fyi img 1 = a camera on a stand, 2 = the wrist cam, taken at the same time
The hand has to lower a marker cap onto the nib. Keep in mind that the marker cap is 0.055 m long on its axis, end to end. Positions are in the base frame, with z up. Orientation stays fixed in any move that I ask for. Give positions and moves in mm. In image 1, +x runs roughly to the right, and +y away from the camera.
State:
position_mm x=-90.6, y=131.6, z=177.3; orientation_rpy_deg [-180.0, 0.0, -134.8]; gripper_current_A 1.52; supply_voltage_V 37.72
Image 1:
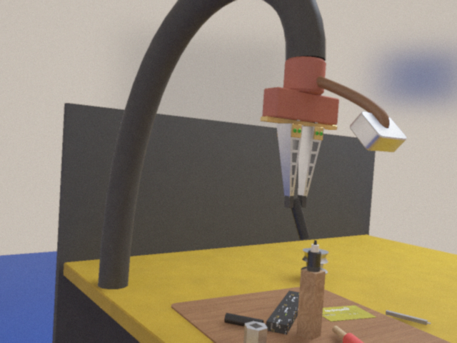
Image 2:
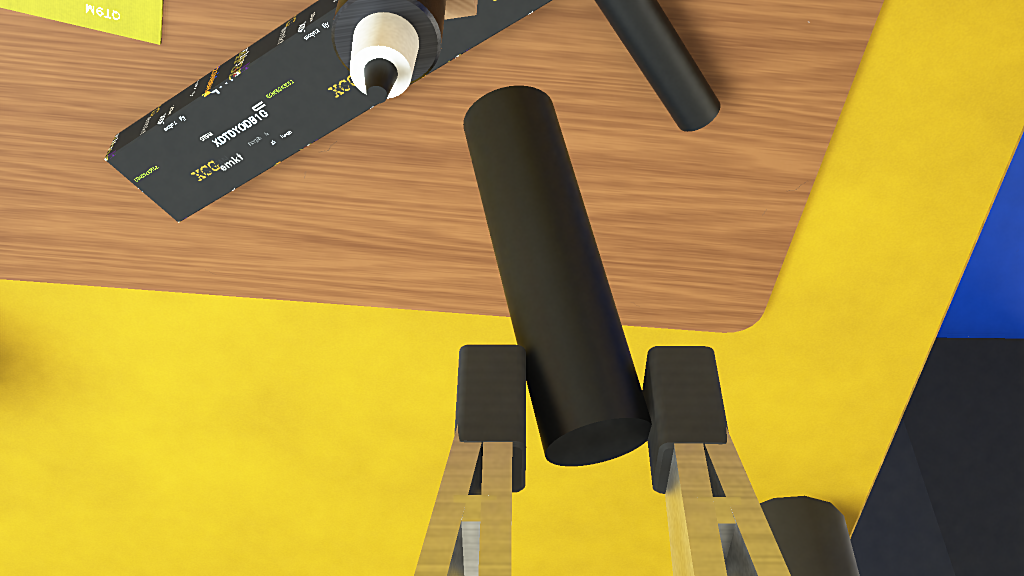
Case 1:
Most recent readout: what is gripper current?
1.52 A
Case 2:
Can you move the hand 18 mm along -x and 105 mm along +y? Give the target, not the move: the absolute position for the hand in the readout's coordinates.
x=-108.6, y=236.6, z=177.3
